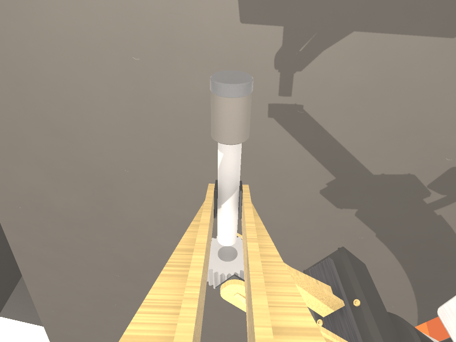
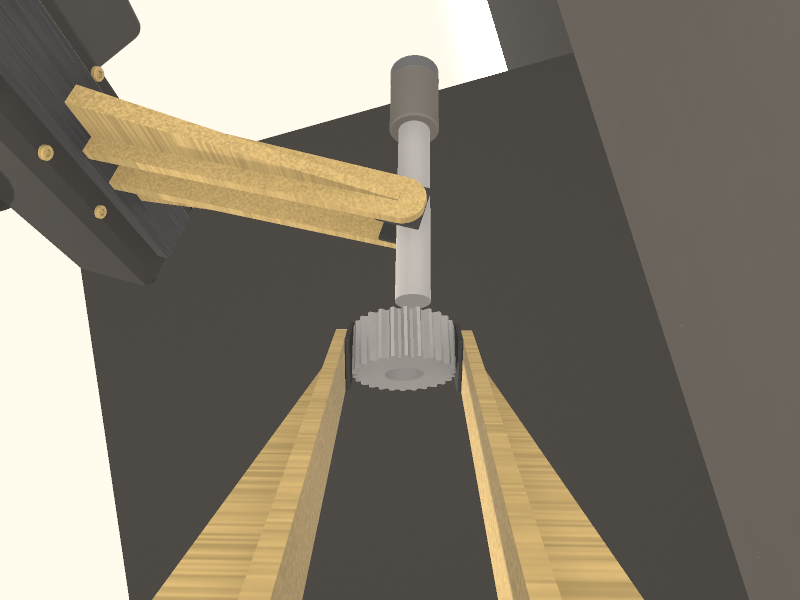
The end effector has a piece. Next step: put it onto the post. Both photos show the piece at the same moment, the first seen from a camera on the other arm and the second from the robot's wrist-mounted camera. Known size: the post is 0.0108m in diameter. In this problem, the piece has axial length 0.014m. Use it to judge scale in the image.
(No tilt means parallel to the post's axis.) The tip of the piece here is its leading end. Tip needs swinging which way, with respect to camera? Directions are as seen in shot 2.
Toward the camera.

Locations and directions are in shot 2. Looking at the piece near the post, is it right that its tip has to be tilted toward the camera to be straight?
Yes

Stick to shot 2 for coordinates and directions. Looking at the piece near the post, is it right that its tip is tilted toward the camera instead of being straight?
No

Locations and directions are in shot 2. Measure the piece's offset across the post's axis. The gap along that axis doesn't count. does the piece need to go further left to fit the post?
no

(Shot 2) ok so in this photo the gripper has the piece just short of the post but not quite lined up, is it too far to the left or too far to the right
too far to the left

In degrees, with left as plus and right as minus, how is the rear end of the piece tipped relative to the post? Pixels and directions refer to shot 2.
-2°

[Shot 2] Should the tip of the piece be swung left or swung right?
It should be swung right.

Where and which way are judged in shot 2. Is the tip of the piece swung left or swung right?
It's swung left.
